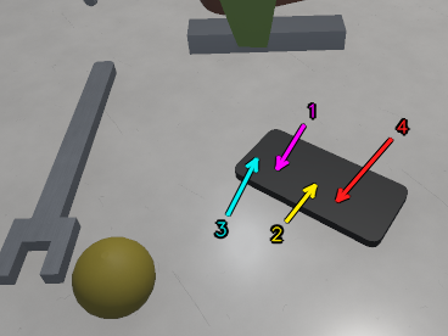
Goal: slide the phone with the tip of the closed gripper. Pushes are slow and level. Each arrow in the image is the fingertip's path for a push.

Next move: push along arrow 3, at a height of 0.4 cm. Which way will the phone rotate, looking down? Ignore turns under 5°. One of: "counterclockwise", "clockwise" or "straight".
clockwise
